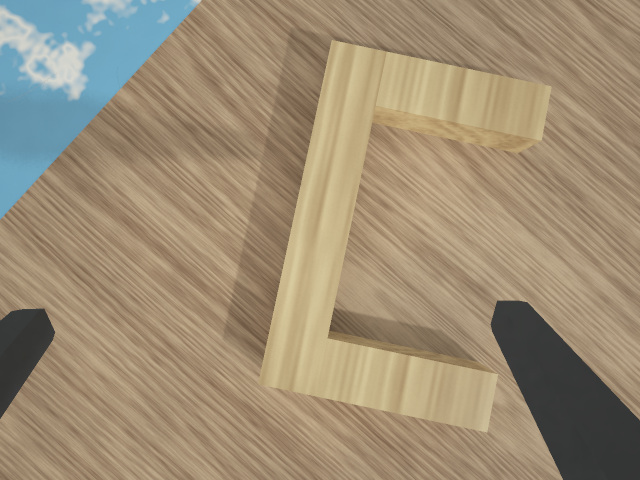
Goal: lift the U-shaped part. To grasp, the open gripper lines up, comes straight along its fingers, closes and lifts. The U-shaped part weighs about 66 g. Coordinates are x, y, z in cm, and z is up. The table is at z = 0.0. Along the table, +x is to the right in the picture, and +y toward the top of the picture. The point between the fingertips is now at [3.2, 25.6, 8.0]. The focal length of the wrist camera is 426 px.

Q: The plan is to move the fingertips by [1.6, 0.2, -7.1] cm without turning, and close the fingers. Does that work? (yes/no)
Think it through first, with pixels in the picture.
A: Open fingertips: [201, 289] and [458, 285]
Their height above the table: 0.8 cm
Way in: clear.
The fingers overlap it by 1.6 cm from their tips.
Width at the pads: 2.3 cm
Once gripped, the pads press on it about 5° from head-on.
Weight: about 66 g
Center of mass: [375, 228]
The pads can hold that.
Answer: yes

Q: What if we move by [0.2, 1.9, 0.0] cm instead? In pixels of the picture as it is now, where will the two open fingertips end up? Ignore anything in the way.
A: [59, 238] and [498, 231]

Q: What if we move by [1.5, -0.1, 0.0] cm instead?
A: [116, 326] and [558, 318]
